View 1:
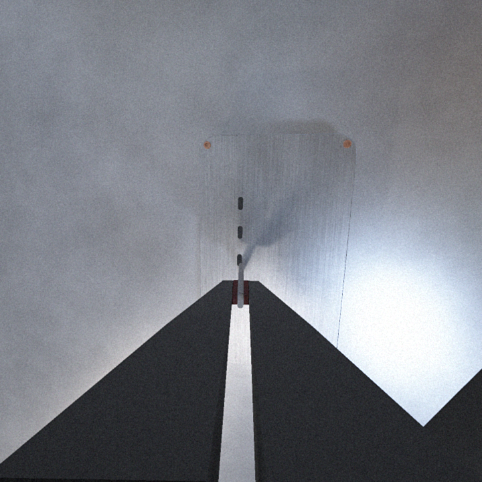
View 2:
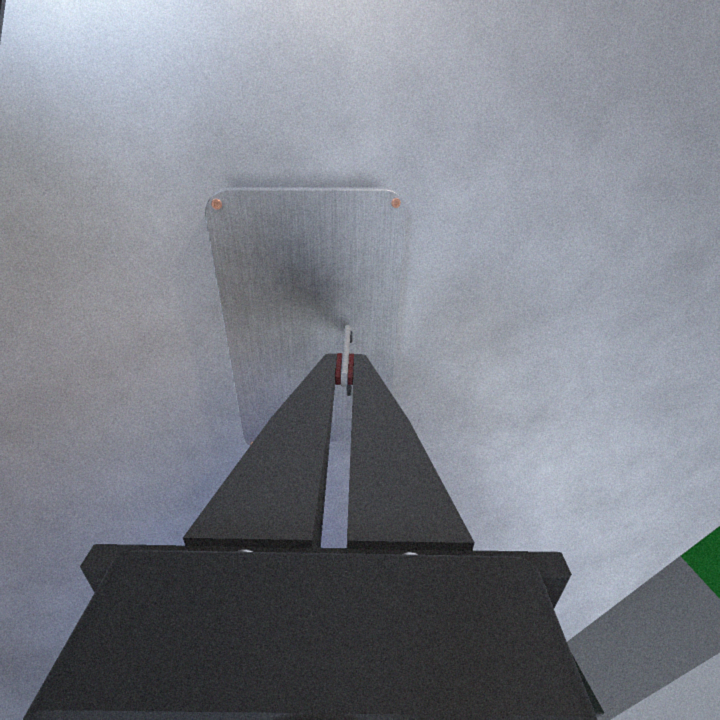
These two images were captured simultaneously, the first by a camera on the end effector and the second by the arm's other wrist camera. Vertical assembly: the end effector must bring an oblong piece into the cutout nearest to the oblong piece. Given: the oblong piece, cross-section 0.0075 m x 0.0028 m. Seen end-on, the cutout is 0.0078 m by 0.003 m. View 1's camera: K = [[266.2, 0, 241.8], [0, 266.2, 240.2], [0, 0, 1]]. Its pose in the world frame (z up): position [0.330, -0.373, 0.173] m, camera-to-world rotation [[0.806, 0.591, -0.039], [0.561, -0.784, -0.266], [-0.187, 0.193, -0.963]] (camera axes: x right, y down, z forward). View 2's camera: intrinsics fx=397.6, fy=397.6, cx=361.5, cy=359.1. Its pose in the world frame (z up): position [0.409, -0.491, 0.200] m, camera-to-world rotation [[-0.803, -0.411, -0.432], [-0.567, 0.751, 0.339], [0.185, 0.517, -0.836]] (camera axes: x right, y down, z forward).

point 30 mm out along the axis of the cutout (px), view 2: (360, 367)
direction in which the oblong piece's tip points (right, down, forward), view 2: [0.00, -0.51, 0.86]
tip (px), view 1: (241, 268)
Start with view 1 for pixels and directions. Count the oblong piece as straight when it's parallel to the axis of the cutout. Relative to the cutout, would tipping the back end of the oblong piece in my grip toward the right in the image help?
No
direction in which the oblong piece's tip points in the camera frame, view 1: [0.00, -0.21, 0.98]
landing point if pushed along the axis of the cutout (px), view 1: (241, 267)
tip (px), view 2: (347, 331)
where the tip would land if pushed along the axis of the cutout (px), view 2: (346, 329)
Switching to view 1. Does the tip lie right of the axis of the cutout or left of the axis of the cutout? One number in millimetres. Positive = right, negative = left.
1.5
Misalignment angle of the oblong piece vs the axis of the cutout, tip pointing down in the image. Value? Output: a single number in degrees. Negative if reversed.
-1
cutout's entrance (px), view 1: (239, 260)
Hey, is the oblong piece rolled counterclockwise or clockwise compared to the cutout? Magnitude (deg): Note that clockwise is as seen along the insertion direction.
0°
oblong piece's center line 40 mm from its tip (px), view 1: (240, 296)
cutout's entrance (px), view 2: (349, 336)
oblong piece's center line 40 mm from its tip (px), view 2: (344, 374)
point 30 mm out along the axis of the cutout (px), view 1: (227, 276)
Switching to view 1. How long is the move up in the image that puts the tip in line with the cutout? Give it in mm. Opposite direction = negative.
4.6
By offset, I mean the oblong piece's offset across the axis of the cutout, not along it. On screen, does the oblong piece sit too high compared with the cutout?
No
